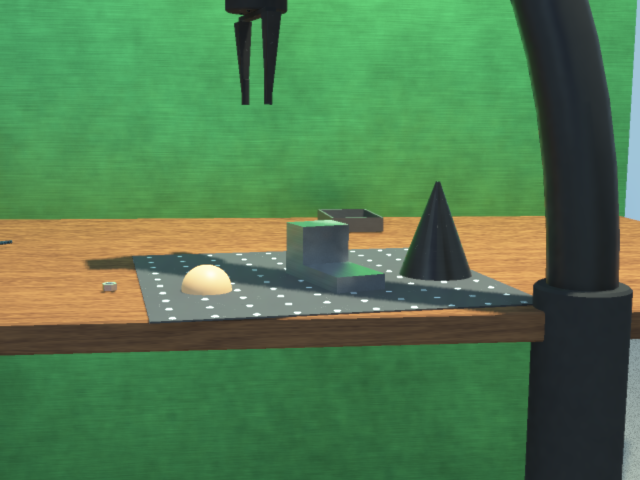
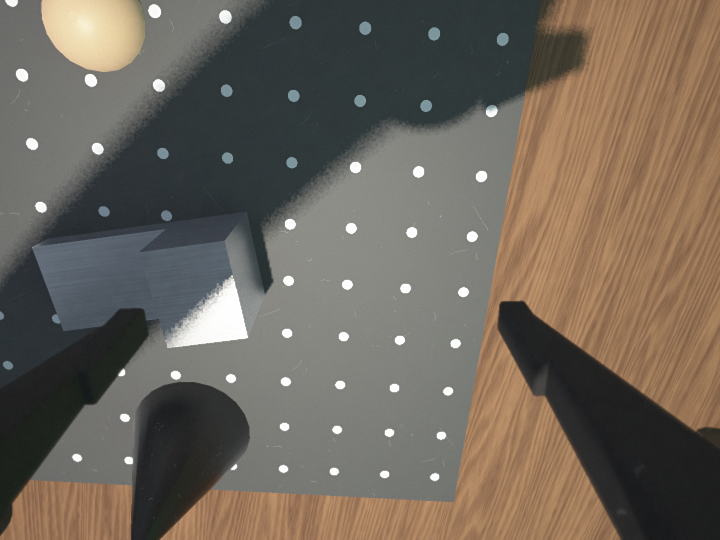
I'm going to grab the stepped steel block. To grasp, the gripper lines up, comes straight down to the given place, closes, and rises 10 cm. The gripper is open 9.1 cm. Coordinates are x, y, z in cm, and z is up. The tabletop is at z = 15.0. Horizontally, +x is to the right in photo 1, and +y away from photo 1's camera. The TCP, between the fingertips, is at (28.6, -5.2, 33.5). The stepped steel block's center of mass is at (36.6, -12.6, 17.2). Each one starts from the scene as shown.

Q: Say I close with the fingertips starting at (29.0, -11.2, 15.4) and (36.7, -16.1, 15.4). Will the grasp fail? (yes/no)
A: yes

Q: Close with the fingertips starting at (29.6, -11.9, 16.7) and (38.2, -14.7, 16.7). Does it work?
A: No

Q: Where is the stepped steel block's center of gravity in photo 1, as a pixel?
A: (325, 258)

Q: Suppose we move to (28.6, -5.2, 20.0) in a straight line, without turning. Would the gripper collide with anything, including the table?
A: No.

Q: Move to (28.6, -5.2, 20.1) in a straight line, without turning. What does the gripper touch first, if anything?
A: Nothing

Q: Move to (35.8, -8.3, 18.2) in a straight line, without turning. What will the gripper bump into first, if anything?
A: The stepped steel block

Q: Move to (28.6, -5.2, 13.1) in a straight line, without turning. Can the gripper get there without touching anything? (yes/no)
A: no
